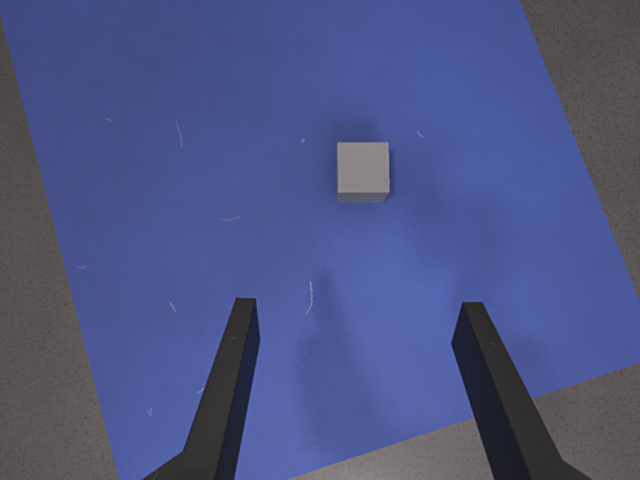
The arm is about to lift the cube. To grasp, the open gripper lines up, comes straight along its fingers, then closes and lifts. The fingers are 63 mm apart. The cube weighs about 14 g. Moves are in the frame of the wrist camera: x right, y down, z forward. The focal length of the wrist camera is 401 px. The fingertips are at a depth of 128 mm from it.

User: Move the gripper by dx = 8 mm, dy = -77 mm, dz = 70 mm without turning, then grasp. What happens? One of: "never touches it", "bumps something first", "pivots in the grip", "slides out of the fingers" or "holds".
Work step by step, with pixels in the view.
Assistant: Open fingertips: [296, 136] and [424, 138]
Their height above the table: 26 mm
Way in: clear.
The fingers overlap it by 7 mm from their tips.
Width at the pads: 24 mm
Once gripped, the pads press on it head-on.
Weight: about 14 g
Center of mass: [361, 174]
The pads can hold that.
Answer: holds
